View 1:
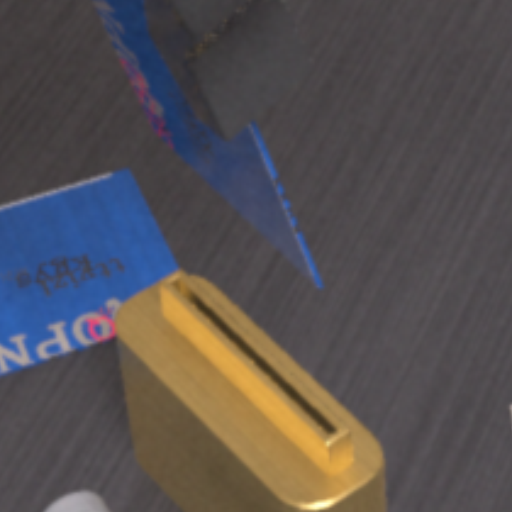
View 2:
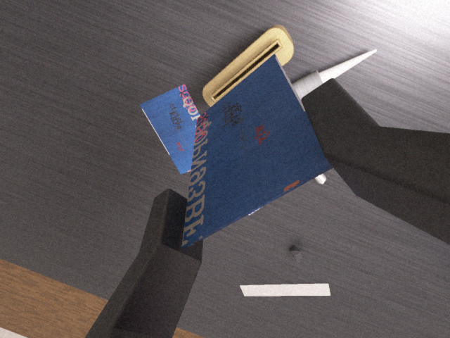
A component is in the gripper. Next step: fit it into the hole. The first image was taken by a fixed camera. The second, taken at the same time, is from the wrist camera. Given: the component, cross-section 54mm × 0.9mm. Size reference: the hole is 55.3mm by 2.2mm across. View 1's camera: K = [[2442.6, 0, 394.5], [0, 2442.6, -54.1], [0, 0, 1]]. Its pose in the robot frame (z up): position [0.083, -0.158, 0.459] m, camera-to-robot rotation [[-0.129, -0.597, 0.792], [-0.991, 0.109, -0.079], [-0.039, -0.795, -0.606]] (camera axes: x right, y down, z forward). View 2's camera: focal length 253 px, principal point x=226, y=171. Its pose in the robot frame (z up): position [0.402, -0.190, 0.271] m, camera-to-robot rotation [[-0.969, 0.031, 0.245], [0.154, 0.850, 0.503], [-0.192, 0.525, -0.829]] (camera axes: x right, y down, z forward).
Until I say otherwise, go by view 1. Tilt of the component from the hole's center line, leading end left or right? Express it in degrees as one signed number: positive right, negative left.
10.7

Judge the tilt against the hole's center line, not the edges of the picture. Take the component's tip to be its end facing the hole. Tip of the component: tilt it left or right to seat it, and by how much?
Left by 10.7°

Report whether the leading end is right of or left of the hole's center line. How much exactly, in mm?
0 mm

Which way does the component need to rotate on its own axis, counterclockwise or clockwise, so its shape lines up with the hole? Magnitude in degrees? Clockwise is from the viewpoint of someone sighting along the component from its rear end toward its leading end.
Counterclockwise, 0.1 deg

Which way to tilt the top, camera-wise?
Away from the camera.

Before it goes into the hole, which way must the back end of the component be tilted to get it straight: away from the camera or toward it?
The back end must be tilted 11.1° away from the camera.
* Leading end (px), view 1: x=236, y=206
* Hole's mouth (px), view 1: x=251, y=351
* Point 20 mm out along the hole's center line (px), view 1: x=243, y=281
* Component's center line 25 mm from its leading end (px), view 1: x=202, y=132
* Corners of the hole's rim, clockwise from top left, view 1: x=170, y=281, x=179, y=276, x=337, y=427, x=328, y=432
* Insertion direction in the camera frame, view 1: [0.04, 0.79, 0.61]
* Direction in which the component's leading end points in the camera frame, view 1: [0.20, 0.63, 0.75]
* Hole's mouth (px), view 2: x=243, y=73
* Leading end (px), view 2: x=233, y=89
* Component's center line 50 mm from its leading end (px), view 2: x=239, y=141
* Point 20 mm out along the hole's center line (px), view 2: x=238, y=80
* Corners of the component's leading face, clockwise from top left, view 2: x=198, y=116, x=272, y=55, x=273, y=56, x=199, y=117
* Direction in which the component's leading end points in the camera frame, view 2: [-0.03, -0.66, 0.75]
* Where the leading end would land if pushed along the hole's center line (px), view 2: x=243, y=73
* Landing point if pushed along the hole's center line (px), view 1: x=251, y=351

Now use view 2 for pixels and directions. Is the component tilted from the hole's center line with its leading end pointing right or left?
Left
